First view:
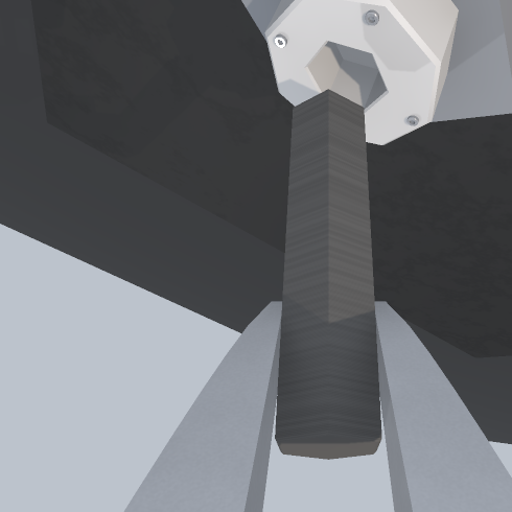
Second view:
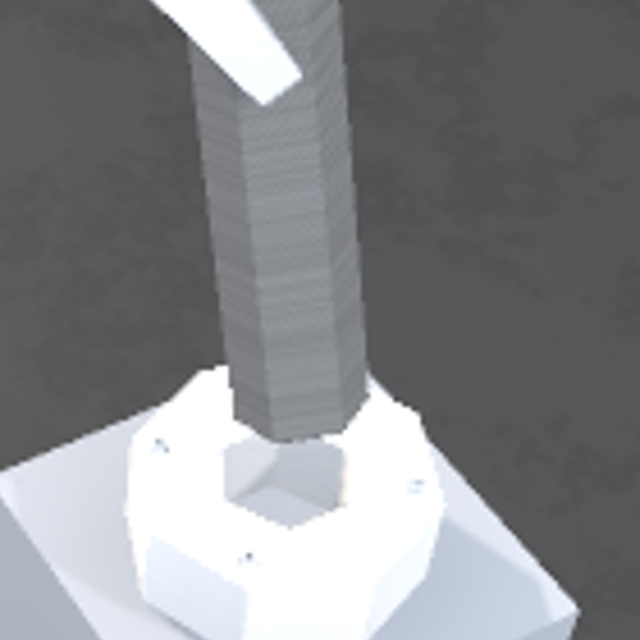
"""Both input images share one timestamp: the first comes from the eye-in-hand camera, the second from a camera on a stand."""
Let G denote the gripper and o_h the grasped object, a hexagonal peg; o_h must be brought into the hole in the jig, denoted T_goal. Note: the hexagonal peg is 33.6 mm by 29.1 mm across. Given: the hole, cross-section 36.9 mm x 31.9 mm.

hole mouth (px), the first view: (346, 80)
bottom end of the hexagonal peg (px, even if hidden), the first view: (328, 123)
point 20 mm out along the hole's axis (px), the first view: (331, 114)
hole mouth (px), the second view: (286, 472)
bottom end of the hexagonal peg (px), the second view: (301, 412)
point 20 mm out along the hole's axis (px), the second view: (295, 421)
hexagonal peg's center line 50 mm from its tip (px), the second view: (283, 230)
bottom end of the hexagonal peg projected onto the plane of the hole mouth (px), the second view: (290, 473)
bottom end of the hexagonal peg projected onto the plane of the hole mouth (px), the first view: (345, 81)
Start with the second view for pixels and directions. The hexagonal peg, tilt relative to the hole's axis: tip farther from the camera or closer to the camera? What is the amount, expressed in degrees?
closer, 16.2°
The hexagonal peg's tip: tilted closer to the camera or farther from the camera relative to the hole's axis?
closer
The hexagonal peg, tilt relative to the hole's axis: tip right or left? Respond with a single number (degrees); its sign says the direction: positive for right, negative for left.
13.3
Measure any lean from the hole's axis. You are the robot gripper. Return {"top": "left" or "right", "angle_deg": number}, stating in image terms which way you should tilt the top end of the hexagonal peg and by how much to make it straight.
{"top": "right", "angle_deg": 13.3}
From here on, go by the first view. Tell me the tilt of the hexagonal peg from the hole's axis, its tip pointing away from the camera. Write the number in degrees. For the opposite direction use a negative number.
14.6
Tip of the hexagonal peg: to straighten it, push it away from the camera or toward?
Toward
